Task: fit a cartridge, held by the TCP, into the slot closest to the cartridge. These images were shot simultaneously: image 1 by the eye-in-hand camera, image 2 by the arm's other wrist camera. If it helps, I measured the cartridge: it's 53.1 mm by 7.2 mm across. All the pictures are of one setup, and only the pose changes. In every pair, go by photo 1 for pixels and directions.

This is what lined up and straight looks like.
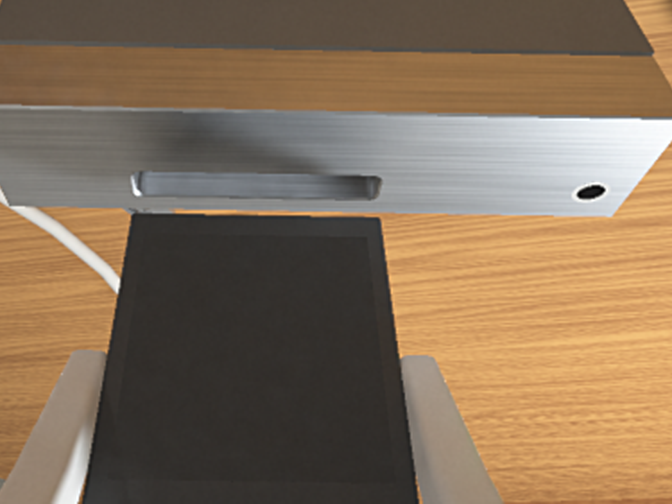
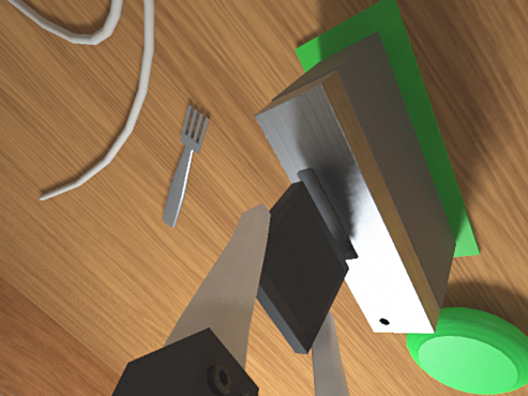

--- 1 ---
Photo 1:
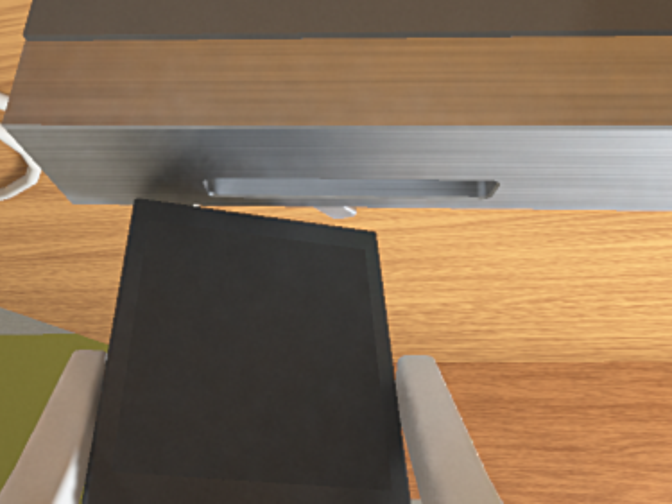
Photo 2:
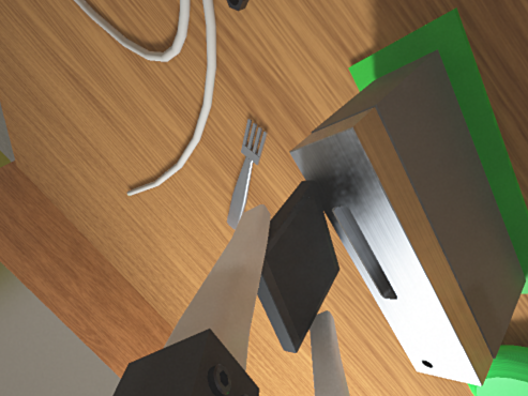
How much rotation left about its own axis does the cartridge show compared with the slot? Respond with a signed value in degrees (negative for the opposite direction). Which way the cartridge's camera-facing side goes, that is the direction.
-17
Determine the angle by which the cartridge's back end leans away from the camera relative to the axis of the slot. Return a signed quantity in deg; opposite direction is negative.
-12
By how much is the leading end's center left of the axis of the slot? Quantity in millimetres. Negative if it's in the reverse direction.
+18.8

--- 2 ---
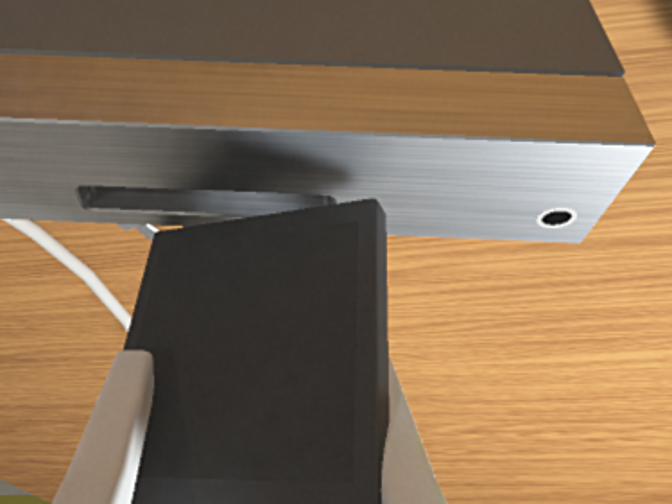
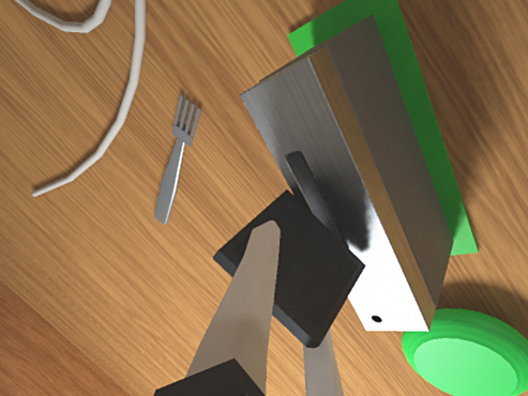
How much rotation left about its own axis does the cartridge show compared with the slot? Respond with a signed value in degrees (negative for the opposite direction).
+27
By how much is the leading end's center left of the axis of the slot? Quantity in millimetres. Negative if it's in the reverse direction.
-12.6

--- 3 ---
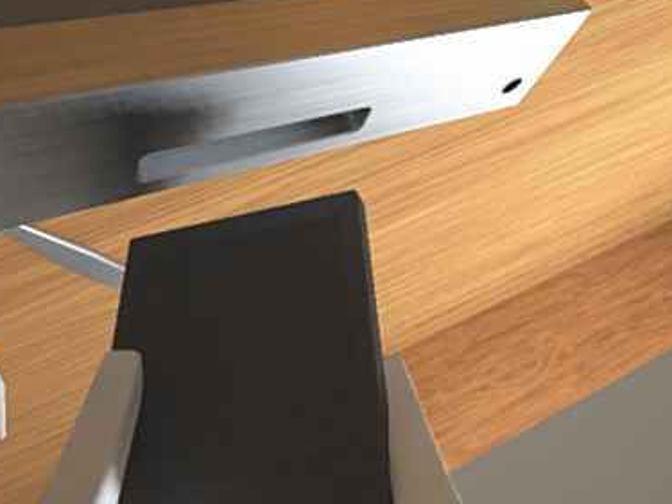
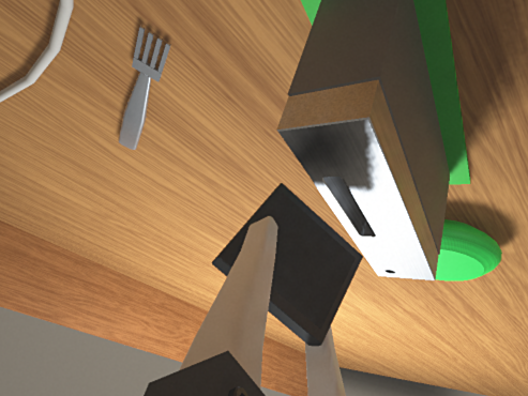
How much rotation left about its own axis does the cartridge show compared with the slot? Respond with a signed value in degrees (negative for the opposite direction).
+36
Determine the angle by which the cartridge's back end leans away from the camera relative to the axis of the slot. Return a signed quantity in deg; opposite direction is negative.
-11
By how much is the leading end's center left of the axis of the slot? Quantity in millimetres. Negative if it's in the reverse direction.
+11.4
